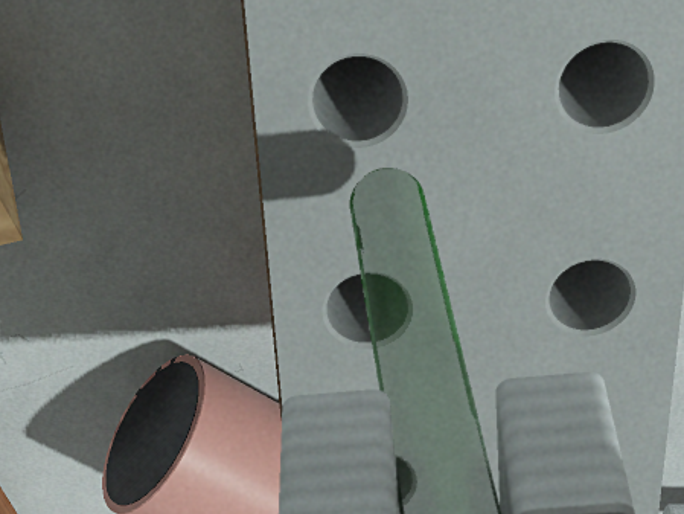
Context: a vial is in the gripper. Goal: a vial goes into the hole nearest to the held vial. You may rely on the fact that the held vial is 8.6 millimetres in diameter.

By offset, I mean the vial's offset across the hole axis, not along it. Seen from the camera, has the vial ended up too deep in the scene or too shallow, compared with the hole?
Too deep
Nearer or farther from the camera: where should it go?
nearer
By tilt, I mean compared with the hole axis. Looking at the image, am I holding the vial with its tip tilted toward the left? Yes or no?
Yes
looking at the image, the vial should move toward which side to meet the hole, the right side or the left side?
the left side
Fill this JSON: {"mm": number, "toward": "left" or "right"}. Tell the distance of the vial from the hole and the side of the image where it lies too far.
{"mm": 2, "toward": "right"}
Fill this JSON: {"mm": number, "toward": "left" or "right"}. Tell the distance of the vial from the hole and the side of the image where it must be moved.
{"mm": 2, "toward": "left"}
